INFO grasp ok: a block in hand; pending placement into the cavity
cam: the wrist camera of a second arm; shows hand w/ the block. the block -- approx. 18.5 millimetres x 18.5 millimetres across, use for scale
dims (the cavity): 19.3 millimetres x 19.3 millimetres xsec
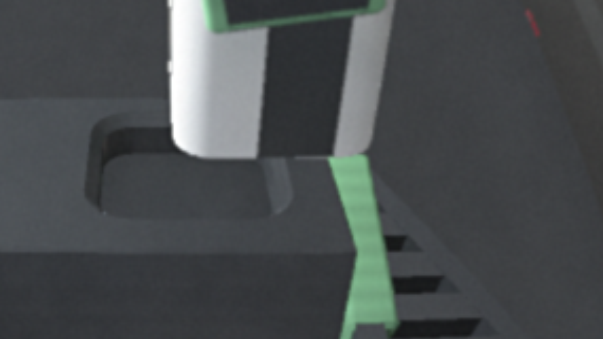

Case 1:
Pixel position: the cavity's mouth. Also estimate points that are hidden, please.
[187, 160]

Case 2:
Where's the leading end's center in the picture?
[265, 102]

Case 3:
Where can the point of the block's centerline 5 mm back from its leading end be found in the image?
[269, 58]

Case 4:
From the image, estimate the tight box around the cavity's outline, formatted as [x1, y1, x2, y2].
[94, 116, 284, 211]

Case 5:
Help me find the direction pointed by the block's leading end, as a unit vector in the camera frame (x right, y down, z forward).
[0.00, 0.78, 0.62]

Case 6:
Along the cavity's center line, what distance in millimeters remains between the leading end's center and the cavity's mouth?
10.9 mm

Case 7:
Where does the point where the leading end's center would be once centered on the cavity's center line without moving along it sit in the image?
[189, 71]

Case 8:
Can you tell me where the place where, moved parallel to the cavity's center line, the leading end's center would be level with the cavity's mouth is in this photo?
[257, 194]

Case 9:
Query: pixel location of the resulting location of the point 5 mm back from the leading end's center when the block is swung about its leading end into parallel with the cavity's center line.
[269, 56]

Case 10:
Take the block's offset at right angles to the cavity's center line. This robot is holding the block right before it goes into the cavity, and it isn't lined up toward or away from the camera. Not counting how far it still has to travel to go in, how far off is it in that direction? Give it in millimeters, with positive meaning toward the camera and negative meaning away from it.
+5.9 mm

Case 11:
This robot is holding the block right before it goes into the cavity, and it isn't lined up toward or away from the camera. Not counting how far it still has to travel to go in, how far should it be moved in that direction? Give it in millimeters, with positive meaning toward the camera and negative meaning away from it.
-5.9 mm

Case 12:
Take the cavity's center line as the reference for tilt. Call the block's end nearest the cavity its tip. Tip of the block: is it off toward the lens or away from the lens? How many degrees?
Away from the lens, 5°

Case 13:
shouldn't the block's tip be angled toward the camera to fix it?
yes

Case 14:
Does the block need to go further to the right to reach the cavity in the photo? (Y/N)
N

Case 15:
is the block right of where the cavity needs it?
yes

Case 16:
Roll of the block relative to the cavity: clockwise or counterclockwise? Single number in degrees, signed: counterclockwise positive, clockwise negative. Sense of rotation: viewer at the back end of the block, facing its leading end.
1
